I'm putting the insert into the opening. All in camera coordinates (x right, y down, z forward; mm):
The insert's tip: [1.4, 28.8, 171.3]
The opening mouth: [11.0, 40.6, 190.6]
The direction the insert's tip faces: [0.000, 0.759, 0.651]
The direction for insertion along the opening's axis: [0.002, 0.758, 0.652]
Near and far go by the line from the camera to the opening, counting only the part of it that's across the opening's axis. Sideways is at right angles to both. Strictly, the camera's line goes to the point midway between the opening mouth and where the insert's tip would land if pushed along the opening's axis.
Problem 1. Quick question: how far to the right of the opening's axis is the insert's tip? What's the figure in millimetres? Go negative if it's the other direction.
-9.1
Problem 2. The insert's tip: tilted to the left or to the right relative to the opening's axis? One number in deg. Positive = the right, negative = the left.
-0.1
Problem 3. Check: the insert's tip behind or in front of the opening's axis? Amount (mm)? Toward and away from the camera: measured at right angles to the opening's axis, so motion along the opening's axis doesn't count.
in front, 7.4 mm
